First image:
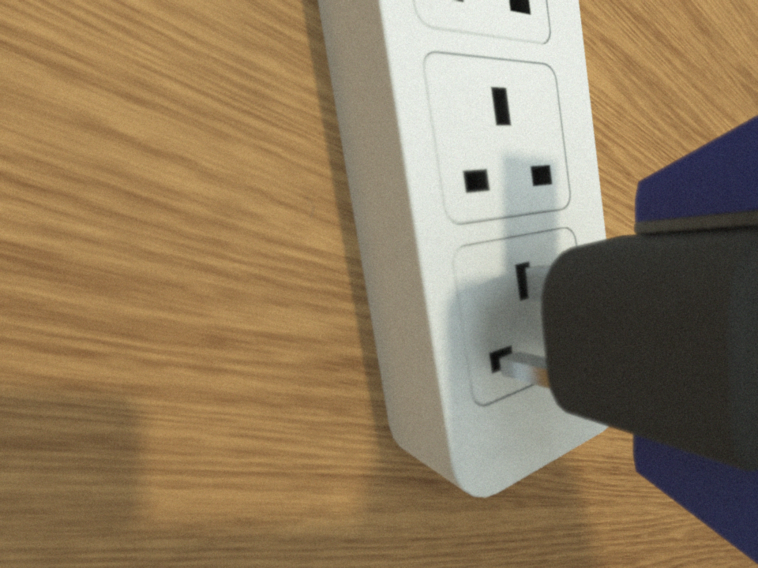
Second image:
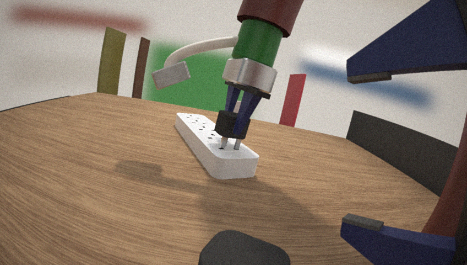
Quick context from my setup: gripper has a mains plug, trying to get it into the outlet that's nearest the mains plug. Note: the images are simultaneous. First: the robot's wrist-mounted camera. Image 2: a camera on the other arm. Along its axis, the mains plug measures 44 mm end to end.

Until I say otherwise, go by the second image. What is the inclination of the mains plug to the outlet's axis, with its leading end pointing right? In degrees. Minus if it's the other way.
-4.8
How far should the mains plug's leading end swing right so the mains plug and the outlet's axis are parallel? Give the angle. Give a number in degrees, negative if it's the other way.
4.8
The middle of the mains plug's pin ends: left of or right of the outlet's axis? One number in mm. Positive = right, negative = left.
0.2
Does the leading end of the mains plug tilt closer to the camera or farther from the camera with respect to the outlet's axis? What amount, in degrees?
0.3° farther
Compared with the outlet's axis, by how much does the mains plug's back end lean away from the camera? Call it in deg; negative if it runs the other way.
-0.3
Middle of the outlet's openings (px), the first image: (528, 310)
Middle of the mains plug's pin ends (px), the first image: (533, 313)
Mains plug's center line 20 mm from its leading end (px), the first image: (618, 321)
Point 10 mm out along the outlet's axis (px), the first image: (563, 313)
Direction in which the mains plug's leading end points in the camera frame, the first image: [-0.54, -0.03, 0.84]
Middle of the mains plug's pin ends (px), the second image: (226, 145)
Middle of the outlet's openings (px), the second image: (225, 146)
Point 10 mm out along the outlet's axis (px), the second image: (227, 139)
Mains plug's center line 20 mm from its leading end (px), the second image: (230, 131)
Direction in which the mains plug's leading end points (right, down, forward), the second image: [-0.27, 0.93, 0.25]
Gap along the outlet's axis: 1.6 mm
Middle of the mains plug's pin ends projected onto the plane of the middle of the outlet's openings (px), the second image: (226, 146)
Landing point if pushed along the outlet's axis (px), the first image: (528, 312)
